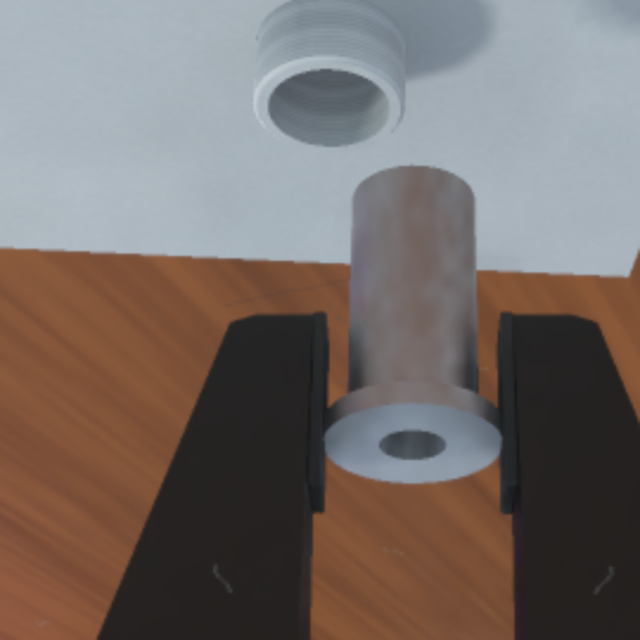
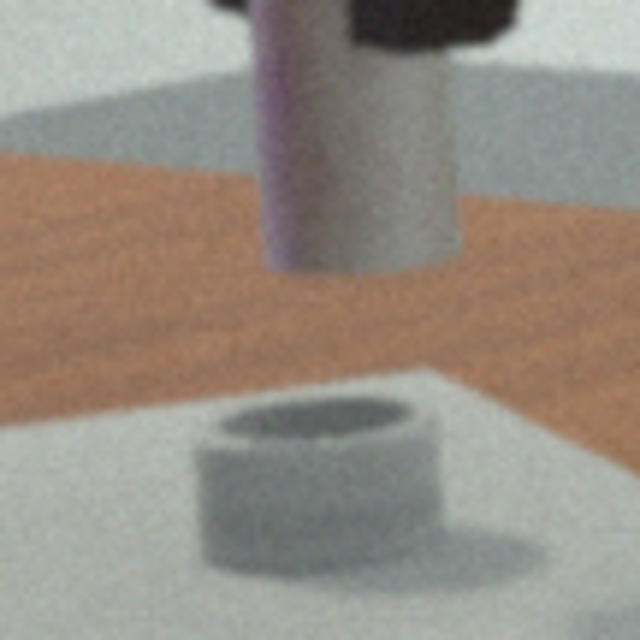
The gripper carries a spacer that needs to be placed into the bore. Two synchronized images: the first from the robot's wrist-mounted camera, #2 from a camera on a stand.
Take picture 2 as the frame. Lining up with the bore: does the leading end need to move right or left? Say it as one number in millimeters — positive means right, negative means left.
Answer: -3.2
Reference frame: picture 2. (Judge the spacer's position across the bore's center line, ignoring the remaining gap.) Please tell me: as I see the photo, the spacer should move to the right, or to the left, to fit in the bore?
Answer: To the left
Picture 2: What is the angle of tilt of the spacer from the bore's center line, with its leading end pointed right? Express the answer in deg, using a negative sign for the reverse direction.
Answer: 0.0
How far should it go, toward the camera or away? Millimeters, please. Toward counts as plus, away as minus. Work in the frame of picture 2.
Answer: -7.2 mm
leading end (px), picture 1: [413, 202]
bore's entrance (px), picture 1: [329, 109]
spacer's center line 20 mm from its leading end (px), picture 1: [412, 399]
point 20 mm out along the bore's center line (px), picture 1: [323, 293]
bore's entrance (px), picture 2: [315, 419]
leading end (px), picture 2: [363, 257]
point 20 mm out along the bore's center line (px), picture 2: [294, 79]
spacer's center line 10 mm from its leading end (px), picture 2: [352, 82]
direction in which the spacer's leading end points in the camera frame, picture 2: [0.03, 0.99, 0.13]
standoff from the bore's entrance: 10.6 mm
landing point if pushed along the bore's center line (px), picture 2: [374, 441]
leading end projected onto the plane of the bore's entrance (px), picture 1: [413, 106]
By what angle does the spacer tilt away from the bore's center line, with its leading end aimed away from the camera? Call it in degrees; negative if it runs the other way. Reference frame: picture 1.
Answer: 0.0
